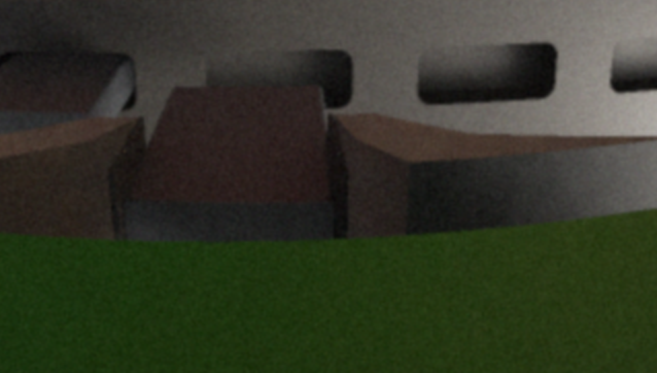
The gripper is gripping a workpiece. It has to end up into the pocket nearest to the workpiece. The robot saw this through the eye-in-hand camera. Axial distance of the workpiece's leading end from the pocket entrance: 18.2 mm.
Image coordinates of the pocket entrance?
[276, 80]
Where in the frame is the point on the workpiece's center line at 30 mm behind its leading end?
[234, 194]
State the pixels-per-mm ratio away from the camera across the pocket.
4.7
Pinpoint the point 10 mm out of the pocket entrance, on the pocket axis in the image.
[276, 97]
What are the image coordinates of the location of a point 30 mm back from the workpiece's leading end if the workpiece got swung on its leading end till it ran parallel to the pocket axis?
[237, 183]
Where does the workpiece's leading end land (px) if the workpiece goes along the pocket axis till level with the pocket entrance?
[250, 77]
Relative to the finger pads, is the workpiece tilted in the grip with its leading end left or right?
Right
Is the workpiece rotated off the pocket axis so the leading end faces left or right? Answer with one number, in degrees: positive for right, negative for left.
1
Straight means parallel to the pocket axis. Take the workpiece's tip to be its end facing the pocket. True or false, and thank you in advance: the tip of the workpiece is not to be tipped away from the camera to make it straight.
False
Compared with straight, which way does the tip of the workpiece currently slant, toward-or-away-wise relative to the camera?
Toward the camera
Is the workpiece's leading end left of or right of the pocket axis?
Left
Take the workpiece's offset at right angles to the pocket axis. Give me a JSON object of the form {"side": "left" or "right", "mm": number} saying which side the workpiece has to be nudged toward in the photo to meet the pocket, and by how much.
{"side": "right", "mm": 5.3}
